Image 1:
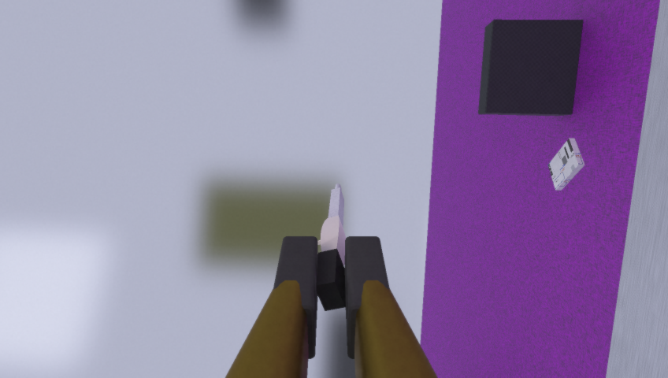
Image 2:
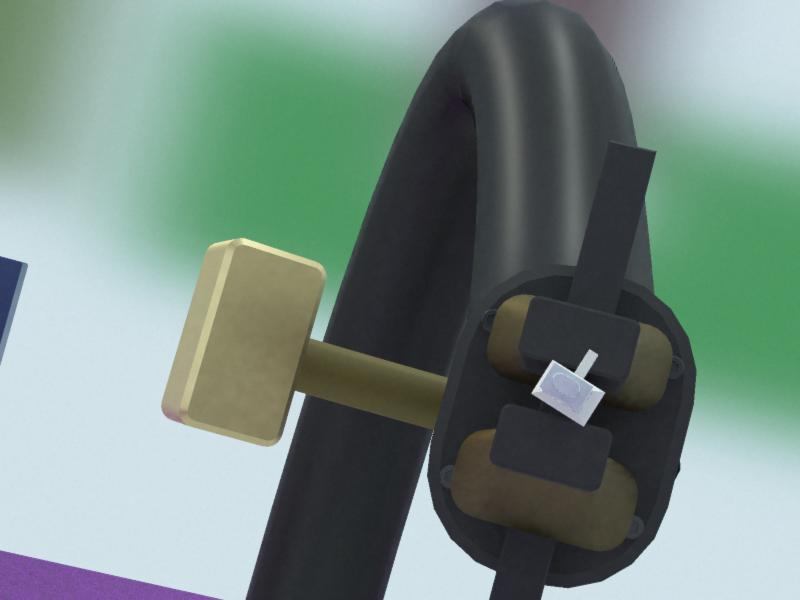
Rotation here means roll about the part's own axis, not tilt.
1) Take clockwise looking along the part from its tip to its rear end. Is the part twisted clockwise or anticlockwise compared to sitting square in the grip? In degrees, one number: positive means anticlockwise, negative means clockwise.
-18
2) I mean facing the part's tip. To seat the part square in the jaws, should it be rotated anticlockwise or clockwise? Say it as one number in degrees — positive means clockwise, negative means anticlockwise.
-18
